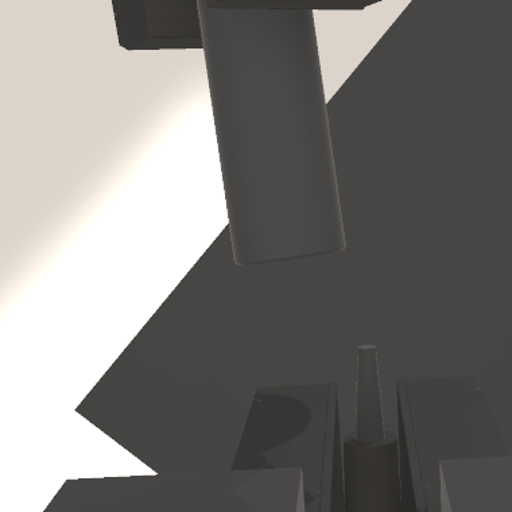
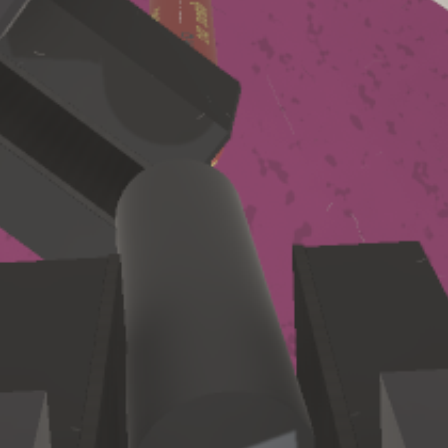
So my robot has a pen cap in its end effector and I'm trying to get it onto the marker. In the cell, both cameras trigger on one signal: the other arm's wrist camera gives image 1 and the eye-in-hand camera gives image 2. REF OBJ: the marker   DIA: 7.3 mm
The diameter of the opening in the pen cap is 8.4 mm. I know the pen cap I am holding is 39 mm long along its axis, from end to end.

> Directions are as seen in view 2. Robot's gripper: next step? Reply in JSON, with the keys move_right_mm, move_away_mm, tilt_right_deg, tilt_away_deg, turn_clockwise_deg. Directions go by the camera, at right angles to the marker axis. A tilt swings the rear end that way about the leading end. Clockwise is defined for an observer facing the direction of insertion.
{"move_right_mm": 0.6, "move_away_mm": 10.4, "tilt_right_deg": -4, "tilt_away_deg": 4, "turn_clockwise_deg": 0}
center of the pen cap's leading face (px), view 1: [291, 257]
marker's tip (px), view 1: [366, 346]
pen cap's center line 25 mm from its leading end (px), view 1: [258, 32]
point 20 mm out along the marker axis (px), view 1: [360, 180]
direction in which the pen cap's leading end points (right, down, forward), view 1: [0.14, 0.99, 0.02]
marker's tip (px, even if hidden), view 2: [185, 249]
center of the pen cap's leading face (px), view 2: [179, 217]
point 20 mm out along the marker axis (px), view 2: [187, 360]
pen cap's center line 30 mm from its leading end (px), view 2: [211, 393]
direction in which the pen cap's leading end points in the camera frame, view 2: [-0.09, -0.25, 0.96]
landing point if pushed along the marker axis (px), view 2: [178, 163]
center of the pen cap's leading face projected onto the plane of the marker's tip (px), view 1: [295, 361]

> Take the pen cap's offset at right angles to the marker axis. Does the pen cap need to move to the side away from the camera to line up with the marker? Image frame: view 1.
Yes

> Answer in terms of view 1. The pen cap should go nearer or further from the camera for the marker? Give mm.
Further, 6 mm.
